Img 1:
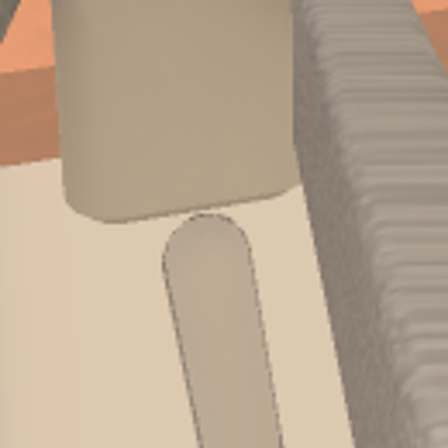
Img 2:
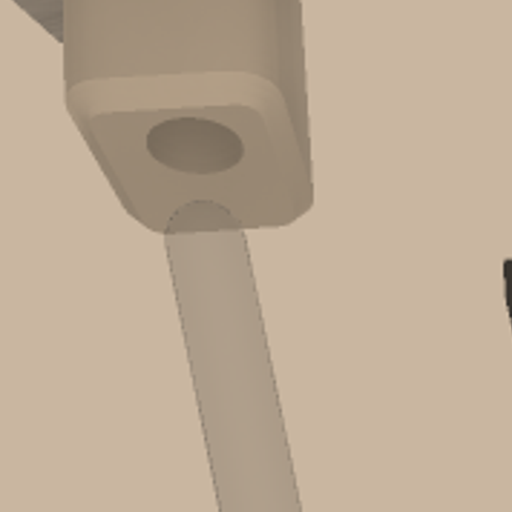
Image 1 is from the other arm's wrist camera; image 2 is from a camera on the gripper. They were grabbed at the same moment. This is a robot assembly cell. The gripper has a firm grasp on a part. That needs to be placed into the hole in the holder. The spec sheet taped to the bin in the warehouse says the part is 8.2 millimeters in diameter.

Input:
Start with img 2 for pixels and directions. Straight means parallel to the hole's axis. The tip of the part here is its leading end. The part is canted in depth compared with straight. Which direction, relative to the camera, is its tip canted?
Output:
Toward the camera

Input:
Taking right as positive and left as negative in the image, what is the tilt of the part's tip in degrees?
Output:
-8°

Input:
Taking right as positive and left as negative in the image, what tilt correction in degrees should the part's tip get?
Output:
8°
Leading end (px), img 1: (201,229)
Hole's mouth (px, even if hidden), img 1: (198,165)
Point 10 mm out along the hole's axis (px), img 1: (201,257)
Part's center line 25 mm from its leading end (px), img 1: (234,409)
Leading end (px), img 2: (198,204)
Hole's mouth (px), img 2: (195,146)
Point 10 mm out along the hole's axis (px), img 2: (199,231)
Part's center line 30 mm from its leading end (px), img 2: (254,480)
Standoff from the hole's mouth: 6.9 mm
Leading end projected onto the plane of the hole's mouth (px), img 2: (195,146)
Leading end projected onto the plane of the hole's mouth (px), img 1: (198,164)

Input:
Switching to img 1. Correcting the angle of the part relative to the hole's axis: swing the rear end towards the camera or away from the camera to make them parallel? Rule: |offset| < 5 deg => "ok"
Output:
Towards

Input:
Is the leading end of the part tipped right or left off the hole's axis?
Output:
Left

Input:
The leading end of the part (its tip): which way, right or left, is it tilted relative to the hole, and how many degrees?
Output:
Left, 6°
